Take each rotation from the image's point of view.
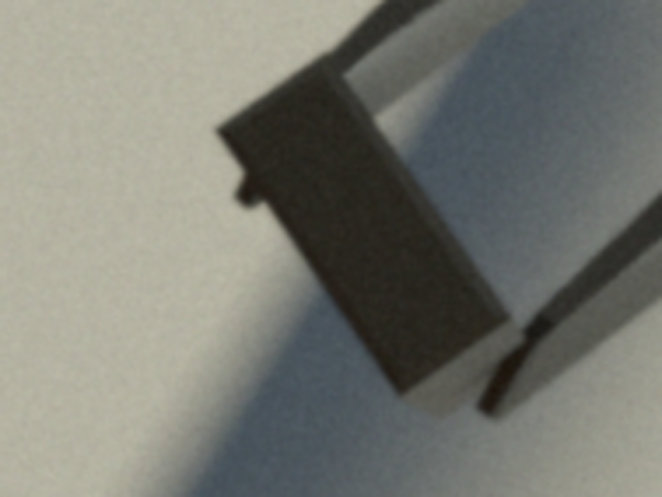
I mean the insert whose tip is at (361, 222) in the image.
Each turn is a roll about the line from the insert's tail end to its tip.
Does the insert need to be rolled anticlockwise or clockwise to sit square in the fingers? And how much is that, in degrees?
14° anticlockwise
